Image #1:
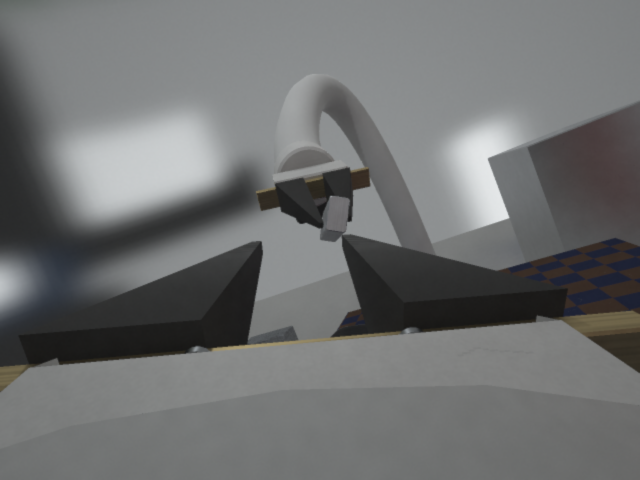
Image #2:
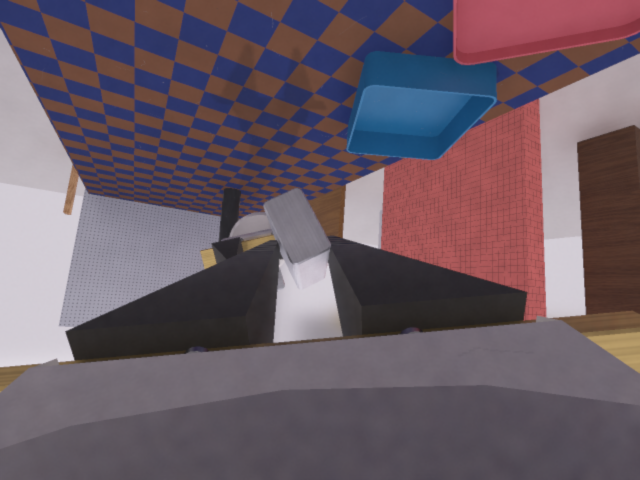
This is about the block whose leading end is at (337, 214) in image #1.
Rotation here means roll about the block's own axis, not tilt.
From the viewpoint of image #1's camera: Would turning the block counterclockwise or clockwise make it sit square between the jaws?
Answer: Counterclockwise
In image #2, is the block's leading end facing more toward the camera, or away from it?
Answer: Away
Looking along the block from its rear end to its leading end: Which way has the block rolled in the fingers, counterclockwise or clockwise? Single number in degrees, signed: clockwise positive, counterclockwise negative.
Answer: -22
